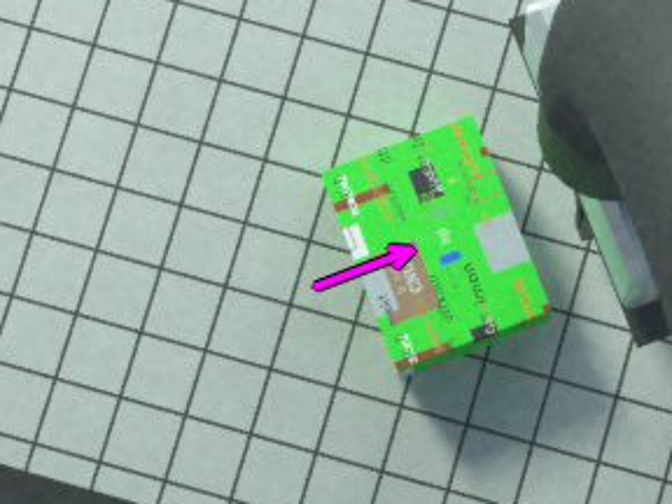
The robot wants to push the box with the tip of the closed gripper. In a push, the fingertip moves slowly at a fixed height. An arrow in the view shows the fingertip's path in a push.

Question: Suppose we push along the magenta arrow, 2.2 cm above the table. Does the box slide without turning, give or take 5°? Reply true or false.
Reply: true
